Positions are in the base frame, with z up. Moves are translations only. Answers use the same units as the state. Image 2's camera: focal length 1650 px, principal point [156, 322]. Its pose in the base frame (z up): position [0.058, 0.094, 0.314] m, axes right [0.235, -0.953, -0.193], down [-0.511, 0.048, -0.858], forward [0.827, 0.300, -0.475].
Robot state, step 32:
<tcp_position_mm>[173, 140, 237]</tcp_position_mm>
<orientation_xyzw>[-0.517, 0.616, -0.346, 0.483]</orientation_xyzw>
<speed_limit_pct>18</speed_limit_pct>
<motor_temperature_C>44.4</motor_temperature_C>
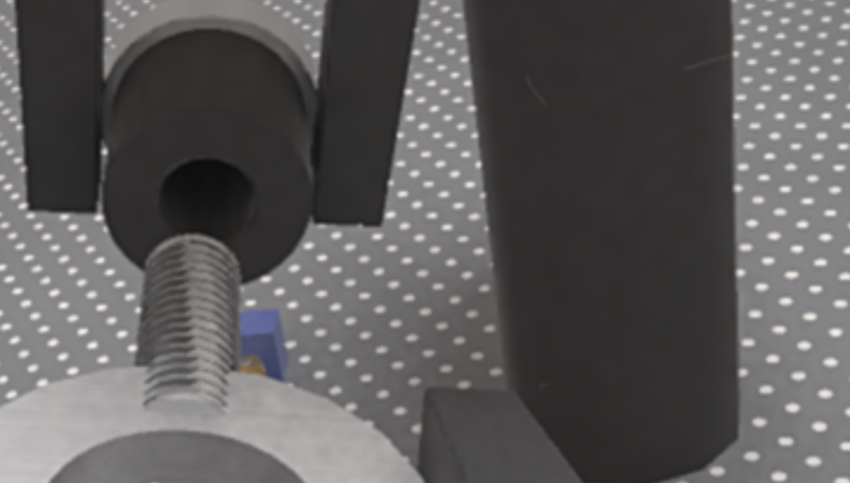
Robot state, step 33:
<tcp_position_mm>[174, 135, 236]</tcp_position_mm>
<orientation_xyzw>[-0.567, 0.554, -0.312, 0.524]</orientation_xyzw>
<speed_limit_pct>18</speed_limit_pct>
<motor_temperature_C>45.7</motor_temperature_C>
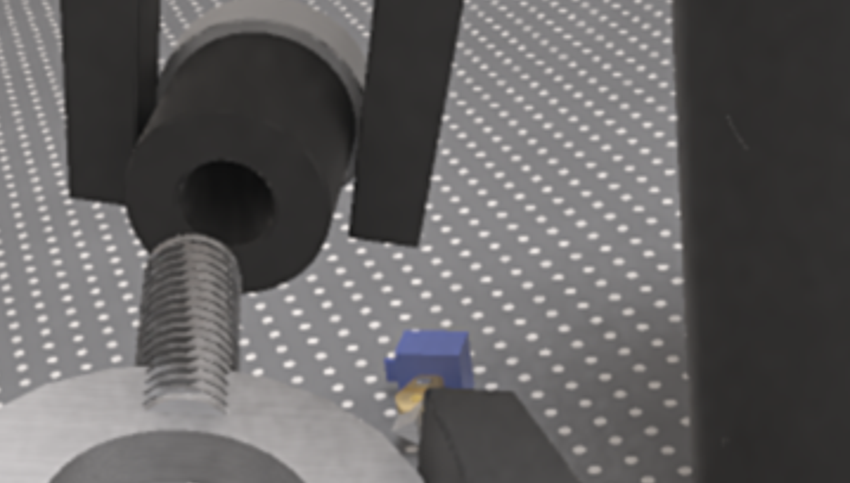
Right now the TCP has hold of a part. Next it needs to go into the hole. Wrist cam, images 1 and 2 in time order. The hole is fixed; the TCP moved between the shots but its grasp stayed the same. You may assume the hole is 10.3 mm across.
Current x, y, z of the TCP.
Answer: [174, 135, 236]
